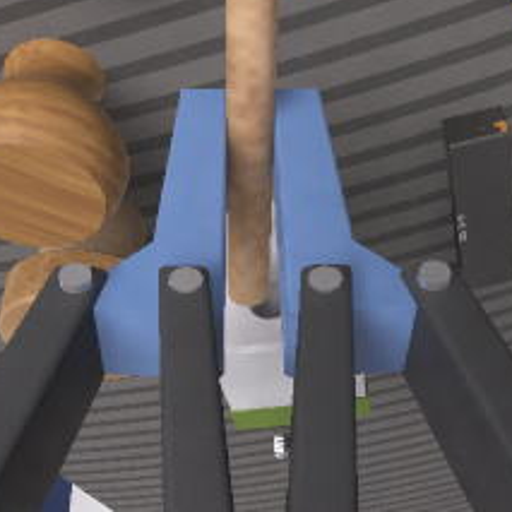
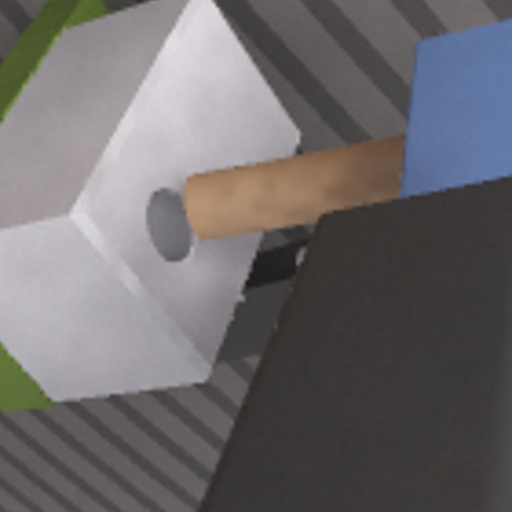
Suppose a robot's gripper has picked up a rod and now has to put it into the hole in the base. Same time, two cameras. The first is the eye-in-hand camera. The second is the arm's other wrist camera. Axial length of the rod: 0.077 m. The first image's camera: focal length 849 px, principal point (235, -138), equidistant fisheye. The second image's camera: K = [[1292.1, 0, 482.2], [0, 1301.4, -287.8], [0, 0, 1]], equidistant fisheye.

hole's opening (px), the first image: (271, 299)
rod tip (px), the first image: (248, 291)
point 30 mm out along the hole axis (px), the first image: (248, 218)
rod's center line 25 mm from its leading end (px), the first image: (249, 206)
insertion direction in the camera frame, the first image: [0.18, 0.87, 0.45]
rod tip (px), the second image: (198, 207)
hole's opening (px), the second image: (171, 225)
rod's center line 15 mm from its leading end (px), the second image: (309, 187)
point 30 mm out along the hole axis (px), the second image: (365, 178)
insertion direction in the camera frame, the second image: [-0.89, 0.36, 0.27]
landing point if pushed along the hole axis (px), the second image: (149, 218)
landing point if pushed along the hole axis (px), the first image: (254, 311)
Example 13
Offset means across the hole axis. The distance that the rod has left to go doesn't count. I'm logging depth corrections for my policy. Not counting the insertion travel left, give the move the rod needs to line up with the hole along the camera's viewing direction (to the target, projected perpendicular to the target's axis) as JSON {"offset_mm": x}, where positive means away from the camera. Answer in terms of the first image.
{"offset_mm": 2}
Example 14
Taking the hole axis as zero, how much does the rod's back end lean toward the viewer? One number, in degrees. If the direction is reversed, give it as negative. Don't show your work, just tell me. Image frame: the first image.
-6
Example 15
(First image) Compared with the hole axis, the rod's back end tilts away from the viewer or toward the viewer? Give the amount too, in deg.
6° away
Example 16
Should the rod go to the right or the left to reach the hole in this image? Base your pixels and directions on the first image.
The right
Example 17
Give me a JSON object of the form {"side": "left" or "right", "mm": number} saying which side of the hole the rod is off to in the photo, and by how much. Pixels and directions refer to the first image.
{"side": "left", "mm": 4}
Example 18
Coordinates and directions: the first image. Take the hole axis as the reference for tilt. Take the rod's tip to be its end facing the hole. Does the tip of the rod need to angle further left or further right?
Further right
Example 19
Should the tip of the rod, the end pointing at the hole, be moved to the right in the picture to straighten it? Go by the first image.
Yes
